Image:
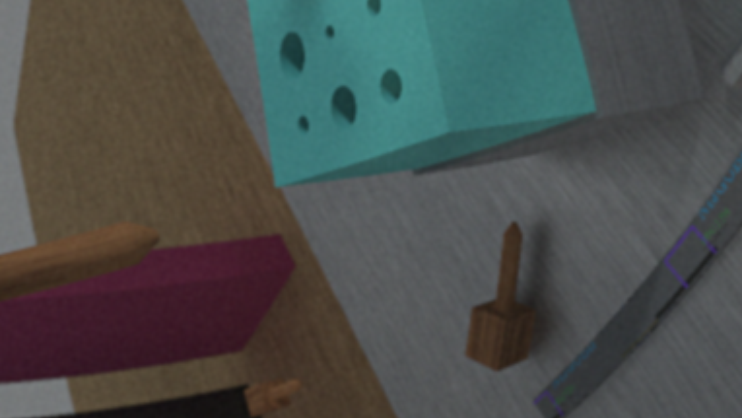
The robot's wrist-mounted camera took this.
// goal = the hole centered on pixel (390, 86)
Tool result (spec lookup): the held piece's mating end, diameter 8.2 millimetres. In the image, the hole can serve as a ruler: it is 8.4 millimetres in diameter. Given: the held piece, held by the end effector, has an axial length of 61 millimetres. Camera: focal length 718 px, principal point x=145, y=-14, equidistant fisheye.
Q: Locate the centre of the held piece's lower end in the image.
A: x=157, y=234

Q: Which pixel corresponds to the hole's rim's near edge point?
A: x=401, y=84

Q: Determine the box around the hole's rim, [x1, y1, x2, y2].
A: [380, 68, 401, 103]

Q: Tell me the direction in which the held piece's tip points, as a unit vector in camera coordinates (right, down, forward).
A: [0.95, -0.22, 0.22]

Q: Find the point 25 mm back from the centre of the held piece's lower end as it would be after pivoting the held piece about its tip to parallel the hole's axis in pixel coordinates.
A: x=20, y=244

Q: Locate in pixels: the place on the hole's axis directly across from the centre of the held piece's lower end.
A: x=128, y=97

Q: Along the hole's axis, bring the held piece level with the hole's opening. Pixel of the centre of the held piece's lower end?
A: x=435, y=196

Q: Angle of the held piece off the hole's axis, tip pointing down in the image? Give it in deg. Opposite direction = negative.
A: -13

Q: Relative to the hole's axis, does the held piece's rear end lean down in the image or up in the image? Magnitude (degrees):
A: Down, 13°

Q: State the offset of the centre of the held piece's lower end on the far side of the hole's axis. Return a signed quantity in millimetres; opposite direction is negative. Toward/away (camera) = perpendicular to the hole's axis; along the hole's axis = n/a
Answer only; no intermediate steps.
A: -12

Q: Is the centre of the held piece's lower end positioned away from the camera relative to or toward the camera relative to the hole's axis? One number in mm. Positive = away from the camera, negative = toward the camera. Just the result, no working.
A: -12

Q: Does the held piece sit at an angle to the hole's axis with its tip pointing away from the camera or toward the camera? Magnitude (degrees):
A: Toward, 10°

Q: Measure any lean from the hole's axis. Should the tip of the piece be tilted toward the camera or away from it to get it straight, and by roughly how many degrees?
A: Away from the camera, 10°

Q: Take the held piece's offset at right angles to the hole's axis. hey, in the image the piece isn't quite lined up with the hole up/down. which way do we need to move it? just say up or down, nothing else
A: up

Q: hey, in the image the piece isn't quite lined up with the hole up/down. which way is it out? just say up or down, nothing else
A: down
